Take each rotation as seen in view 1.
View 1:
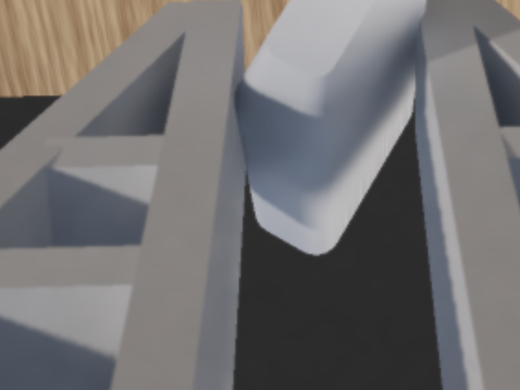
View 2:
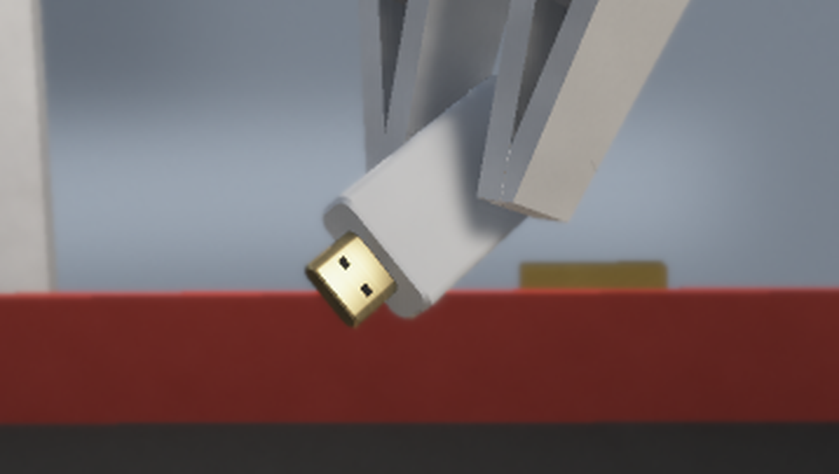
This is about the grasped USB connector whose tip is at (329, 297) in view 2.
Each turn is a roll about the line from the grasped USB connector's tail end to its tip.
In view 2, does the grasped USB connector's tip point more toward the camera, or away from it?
Toward
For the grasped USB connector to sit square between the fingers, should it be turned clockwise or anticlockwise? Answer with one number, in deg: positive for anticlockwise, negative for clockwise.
+31
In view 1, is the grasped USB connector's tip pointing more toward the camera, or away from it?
Away
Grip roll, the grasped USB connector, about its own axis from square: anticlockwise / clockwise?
Clockwise
